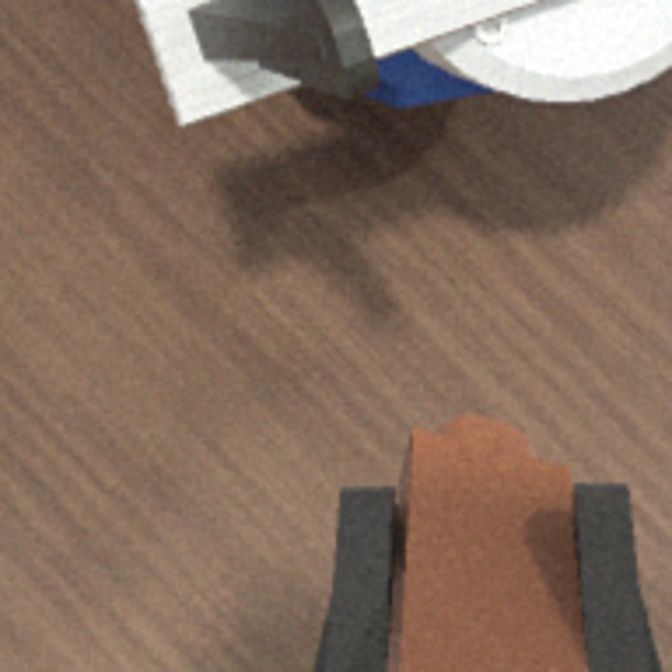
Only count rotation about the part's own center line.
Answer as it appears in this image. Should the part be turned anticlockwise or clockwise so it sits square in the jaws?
Anticlockwise

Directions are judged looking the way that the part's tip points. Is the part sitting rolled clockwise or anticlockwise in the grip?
Clockwise

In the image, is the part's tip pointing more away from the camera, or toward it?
Away

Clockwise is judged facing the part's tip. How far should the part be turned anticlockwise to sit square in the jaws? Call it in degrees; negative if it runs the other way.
-16
